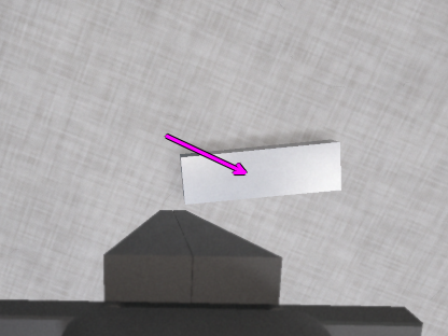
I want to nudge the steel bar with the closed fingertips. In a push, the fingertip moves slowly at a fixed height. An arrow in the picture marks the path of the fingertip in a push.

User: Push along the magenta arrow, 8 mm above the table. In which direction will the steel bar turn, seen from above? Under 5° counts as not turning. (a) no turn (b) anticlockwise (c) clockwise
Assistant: b
